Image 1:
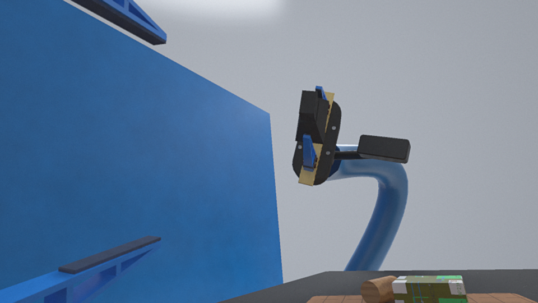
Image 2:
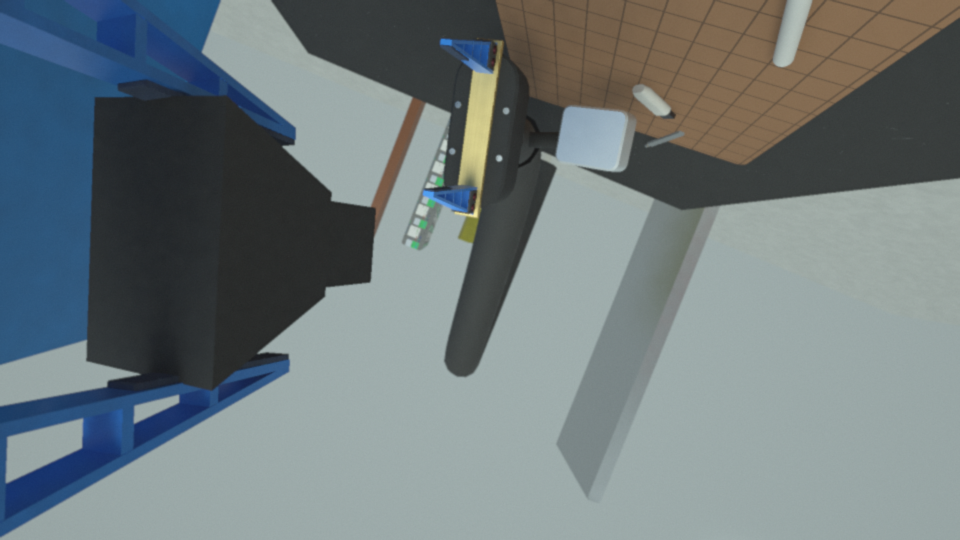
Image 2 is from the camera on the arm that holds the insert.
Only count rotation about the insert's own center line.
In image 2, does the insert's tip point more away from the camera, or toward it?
Away
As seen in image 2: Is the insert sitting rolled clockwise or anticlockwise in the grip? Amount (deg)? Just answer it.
Clockwise, 5°
